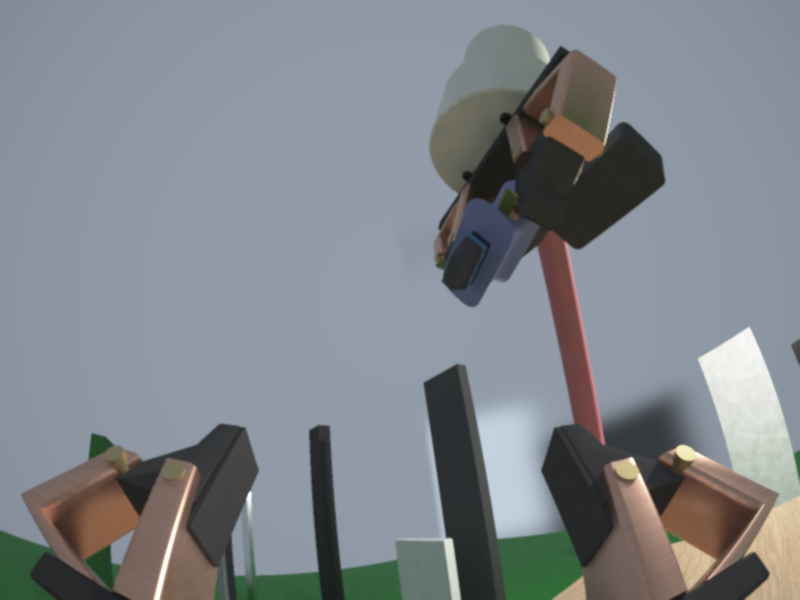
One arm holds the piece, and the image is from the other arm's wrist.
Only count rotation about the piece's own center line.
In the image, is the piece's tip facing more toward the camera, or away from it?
Toward
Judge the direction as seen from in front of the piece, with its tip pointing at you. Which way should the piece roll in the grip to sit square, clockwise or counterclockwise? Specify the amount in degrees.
Clockwise, 14°
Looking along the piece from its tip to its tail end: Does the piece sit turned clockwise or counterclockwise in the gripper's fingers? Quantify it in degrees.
Counterclockwise, 14°
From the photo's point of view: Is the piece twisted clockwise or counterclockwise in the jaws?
Counterclockwise
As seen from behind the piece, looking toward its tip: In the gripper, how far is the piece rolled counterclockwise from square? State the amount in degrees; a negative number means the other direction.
-14
